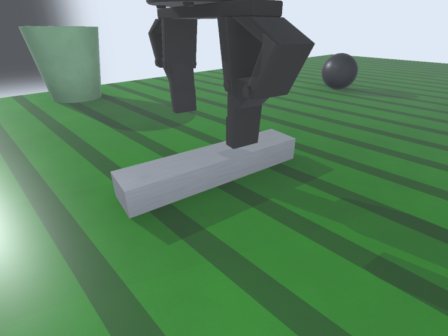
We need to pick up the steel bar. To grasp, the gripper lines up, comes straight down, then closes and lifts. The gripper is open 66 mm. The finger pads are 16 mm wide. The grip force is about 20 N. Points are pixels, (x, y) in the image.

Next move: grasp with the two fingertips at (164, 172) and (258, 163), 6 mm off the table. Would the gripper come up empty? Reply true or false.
true
